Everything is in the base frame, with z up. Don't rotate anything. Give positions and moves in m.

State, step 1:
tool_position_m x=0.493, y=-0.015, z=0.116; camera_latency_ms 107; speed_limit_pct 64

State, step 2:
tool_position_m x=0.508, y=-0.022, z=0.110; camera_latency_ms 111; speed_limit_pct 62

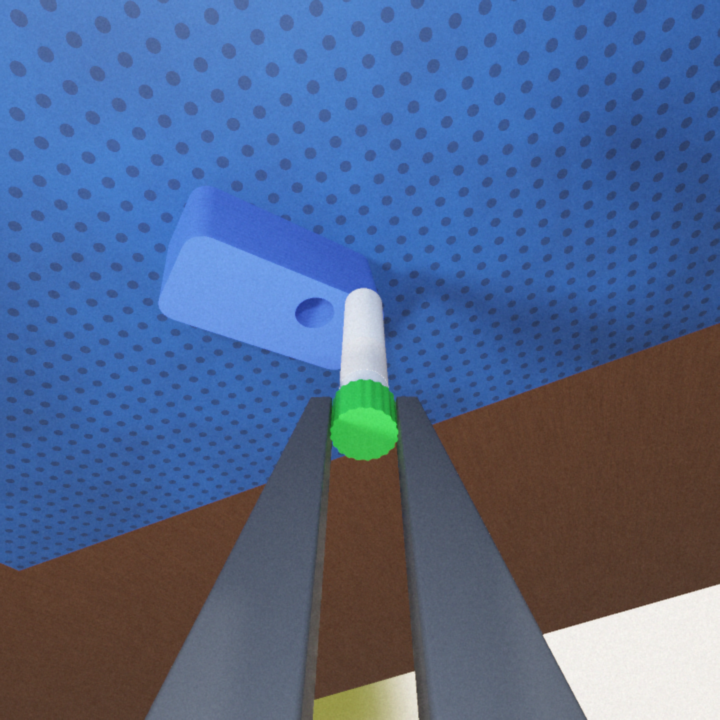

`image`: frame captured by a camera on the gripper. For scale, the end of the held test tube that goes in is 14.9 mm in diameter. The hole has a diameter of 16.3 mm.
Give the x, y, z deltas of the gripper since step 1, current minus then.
x=0.015, y=-0.007, z=-0.006
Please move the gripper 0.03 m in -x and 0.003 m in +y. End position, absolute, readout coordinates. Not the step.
x=0.478, y=-0.019, z=0.110
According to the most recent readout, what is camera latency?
111 ms
